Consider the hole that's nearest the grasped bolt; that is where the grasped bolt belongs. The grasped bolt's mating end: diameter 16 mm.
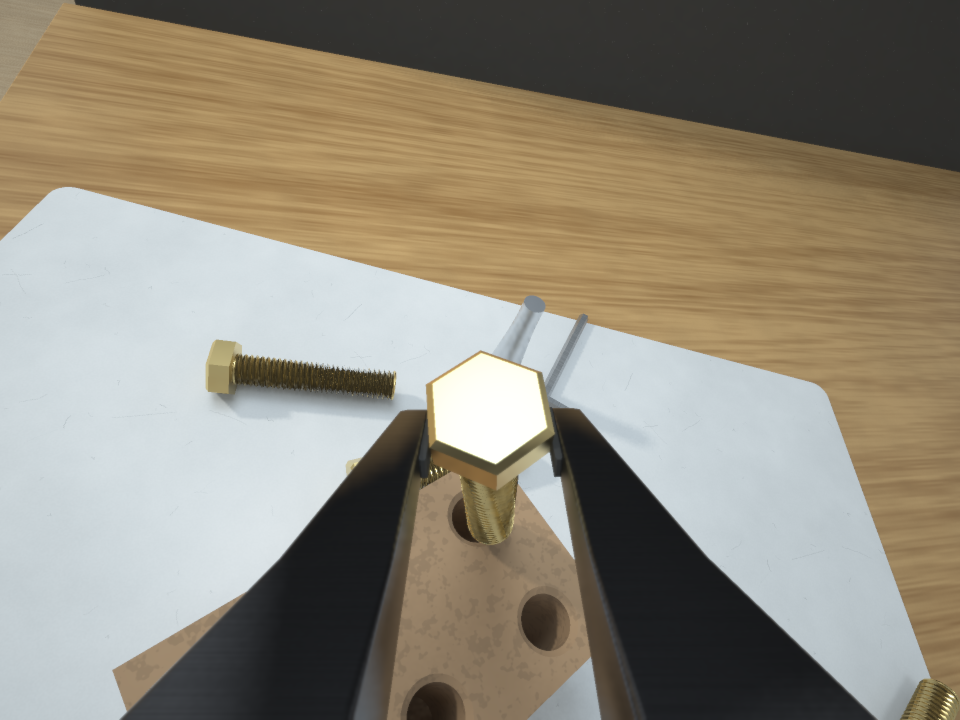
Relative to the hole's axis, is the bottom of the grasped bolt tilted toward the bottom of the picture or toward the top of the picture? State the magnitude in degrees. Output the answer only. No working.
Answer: 4° up

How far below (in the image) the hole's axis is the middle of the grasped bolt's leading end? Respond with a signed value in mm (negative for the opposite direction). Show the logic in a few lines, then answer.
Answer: Bottom at [490, 522], hole at [476, 516]
Gap along the axis ≈ 8.5 mm
Pushed straight in, it lands at [483, 530]
Its miss has a component of 13.1 px toward the bottom of the picture
Scale that way ≈ 2.76 px/mm
Offset = 13.1 / 2.76 = 4.7 mm
So: 4.7

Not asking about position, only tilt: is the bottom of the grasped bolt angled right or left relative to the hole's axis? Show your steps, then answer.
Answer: Bottom at [490, 522]
50 mm back along its center line: [489, 470]
If it were straight, that would be at [540, 459]
The difference has a component of 49.9 px left
At about 3.6 px/mm, that's 49.9 / 3.6 = 13.9 mm
Its top leans asin(13.9 / 50) = 16° that way, so its bottom points right
So: Right

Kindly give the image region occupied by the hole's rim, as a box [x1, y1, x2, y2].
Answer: [453, 493, 499, 540]

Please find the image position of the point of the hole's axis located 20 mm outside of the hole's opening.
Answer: [491, 495]

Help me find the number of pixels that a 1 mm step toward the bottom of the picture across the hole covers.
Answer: 2.7

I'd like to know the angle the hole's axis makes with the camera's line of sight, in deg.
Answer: 25

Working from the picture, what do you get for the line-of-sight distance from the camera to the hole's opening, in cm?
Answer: 19.9 cm

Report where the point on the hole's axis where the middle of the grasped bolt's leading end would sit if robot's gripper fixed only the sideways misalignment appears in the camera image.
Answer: [482, 508]

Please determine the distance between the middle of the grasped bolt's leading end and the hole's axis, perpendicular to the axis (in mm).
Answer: 5.4
